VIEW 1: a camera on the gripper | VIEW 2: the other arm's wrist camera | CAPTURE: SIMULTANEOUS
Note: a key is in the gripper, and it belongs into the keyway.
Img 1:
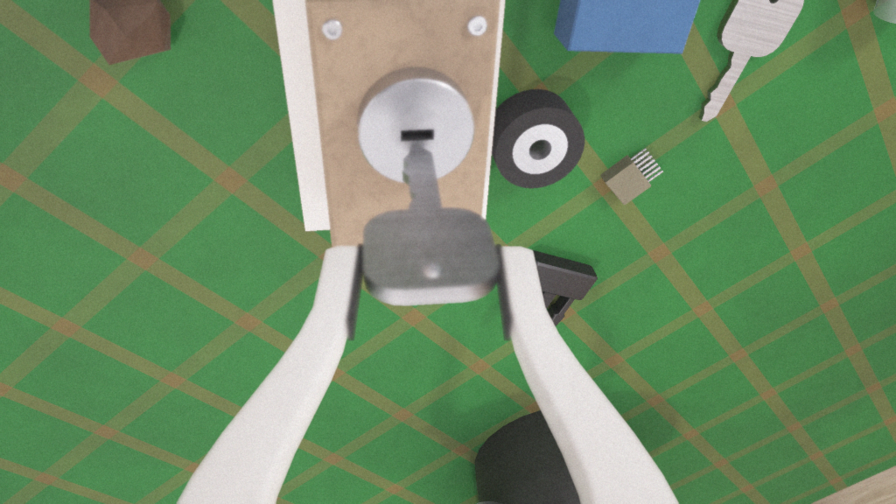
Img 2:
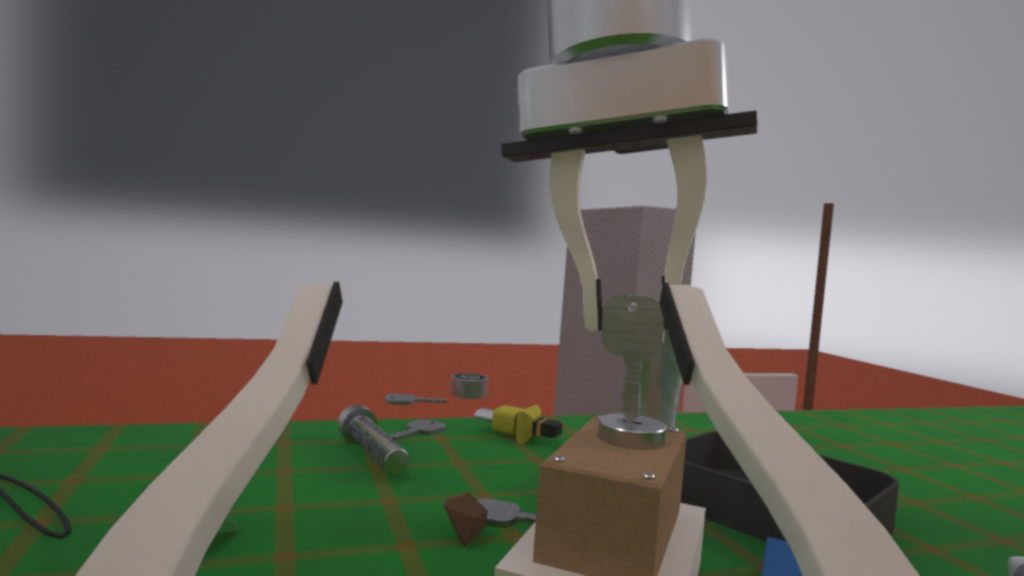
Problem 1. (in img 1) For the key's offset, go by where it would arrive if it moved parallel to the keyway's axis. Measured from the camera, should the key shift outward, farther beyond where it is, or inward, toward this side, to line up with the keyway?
Inward
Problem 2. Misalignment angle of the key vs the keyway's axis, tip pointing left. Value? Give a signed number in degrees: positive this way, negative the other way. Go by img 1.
-2.5
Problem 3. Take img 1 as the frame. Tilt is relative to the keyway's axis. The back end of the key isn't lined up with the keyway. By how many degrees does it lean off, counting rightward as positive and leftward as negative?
-2.5°
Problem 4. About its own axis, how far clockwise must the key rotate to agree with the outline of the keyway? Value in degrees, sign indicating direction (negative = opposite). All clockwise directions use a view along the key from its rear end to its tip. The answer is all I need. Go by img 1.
0.6
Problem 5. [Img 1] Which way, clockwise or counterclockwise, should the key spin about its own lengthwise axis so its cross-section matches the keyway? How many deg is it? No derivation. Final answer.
0.6 degrees clockwise
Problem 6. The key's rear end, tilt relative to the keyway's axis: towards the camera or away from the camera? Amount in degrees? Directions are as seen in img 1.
1.8 degrees towards
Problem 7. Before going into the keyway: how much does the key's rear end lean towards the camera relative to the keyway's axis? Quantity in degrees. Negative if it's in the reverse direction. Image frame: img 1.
1.8
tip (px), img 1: [415, 151]
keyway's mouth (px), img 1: [417, 135]
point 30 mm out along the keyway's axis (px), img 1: [434, 204]
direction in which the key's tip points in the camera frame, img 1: [-0.10, -0.61, 0.79]
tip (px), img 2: [629, 422]
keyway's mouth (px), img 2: [632, 422]
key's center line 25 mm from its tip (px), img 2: [631, 363]
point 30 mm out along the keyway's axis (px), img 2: [638, 352]
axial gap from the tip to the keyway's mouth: 1 mm
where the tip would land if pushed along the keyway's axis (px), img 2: [628, 424]
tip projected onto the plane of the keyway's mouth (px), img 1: [414, 149]
